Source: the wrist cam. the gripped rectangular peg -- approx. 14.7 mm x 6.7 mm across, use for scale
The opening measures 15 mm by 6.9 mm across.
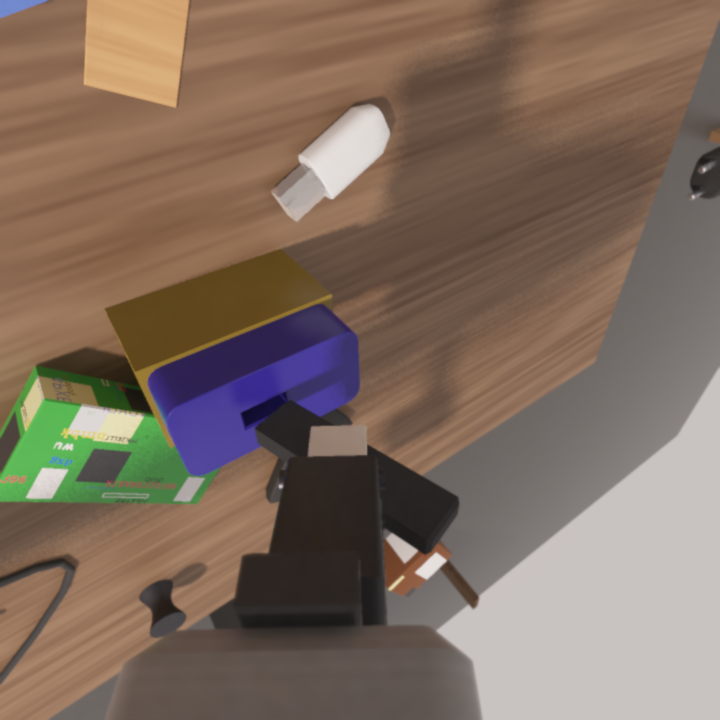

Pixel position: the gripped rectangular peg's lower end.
(271, 419)
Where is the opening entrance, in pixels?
(267, 410)
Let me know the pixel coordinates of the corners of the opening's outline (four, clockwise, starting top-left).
(242, 413), (287, 392), (289, 407), (246, 428)
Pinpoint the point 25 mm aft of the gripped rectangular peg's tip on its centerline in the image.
(335, 459)
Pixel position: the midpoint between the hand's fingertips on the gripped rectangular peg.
(340, 458)
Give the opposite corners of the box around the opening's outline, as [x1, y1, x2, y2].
[242, 392, 289, 428]
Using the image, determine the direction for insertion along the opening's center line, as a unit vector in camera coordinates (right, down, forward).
[-0.56, -0.55, 0.62]
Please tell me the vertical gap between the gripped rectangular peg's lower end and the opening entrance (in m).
0.0053
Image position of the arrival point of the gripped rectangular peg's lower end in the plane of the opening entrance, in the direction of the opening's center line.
(264, 409)
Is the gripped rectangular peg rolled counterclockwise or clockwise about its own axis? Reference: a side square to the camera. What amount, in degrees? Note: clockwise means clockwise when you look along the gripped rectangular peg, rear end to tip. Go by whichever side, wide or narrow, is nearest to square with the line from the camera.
30° clockwise
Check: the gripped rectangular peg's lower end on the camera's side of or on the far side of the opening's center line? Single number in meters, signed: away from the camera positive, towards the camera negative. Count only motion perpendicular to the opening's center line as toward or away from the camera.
-0.0013
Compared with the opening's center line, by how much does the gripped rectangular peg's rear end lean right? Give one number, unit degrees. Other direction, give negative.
+18
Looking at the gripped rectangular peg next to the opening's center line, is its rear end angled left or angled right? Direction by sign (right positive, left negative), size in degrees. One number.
+18
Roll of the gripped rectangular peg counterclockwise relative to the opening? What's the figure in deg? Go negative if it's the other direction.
-2
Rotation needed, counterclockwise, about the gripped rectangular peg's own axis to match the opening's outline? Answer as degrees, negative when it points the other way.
+2
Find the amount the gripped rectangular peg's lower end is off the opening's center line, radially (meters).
0.0014
